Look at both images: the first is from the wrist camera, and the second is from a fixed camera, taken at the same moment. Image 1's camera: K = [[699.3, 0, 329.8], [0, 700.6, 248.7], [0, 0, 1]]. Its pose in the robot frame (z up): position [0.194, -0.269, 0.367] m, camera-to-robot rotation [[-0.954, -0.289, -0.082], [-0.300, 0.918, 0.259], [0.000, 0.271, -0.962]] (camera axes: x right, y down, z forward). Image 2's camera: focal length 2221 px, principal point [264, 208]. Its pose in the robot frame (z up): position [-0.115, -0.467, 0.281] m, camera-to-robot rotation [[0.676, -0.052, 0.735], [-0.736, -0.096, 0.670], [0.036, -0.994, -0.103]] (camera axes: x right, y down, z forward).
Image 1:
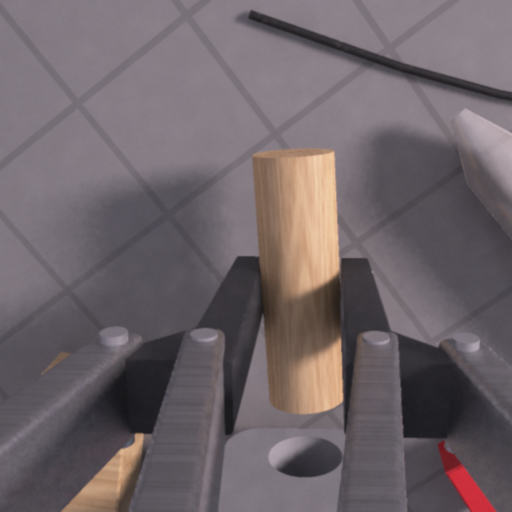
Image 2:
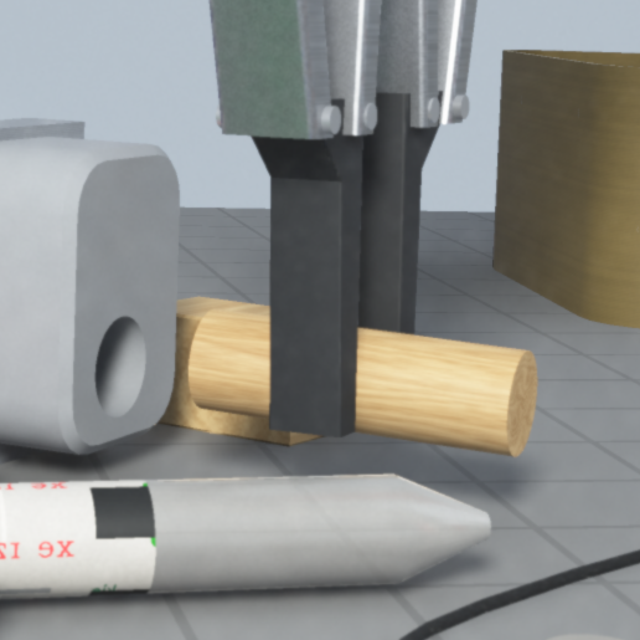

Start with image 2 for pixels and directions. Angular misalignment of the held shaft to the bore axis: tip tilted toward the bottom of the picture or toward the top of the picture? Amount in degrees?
1° up
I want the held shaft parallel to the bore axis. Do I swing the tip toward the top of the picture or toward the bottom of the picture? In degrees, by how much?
1° down
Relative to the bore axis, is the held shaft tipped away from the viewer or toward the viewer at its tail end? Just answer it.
away
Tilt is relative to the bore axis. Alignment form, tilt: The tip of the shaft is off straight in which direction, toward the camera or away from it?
The tip is off straight by 4° toward the camera.
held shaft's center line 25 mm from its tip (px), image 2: [337, 377]
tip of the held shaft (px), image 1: [307, 396]
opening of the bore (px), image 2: [120, 366]
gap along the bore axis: 19 mm
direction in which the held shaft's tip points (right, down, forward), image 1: [0.05, 0.97, 0.24]
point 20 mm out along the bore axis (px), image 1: [306, 384]
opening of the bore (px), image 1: [305, 455]
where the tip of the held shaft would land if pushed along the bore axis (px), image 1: [306, 463]
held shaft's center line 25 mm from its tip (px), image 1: [301, 298]
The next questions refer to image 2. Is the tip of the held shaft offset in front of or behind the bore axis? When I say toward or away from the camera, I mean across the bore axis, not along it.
in front
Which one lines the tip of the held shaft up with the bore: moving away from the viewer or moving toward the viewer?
away
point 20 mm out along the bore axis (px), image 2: [215, 378]
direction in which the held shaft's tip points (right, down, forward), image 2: [-0.92, -0.11, 0.37]
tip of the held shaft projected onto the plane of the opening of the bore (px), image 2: [120, 348]
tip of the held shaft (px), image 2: [209, 358]
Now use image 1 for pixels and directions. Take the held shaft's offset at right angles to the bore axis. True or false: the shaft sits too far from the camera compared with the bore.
False
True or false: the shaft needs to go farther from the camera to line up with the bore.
True
